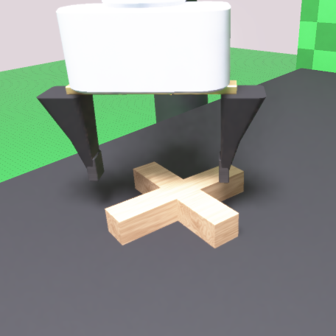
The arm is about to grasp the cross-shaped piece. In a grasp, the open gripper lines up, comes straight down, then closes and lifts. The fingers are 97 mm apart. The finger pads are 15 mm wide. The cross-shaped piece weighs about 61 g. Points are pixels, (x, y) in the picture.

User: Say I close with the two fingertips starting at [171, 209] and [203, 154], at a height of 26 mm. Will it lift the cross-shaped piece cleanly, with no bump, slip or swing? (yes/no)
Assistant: no
